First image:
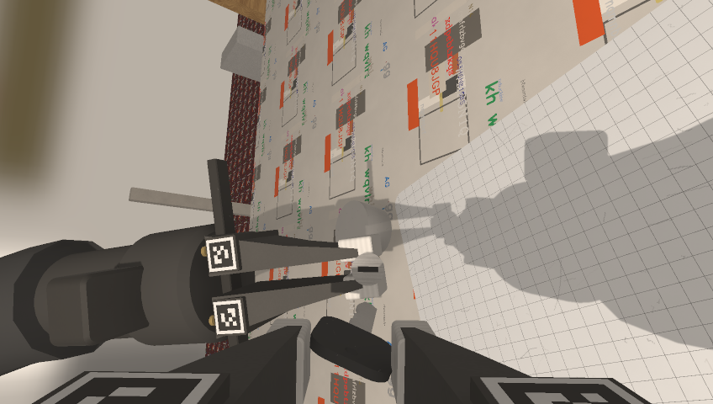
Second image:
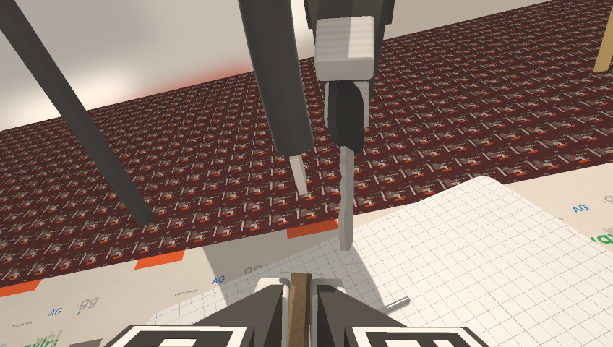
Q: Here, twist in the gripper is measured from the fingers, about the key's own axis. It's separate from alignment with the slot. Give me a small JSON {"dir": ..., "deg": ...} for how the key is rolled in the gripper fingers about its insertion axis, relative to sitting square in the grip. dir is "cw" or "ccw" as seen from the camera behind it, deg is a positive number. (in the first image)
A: {"dir": "cw", "deg": 22}

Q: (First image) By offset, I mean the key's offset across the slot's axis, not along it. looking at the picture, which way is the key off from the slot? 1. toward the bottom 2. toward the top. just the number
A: 1

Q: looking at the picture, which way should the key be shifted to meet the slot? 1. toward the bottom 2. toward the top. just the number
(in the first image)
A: 2

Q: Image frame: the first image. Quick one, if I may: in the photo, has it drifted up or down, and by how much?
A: Down, 13.6 mm

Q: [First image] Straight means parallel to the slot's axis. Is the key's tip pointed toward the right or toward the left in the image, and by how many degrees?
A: Toward the right, 5°

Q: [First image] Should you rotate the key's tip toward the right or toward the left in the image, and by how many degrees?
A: Toward the left, 5°

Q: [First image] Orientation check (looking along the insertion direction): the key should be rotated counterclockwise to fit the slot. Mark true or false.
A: True

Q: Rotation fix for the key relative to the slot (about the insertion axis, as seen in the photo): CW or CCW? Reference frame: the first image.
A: CCW
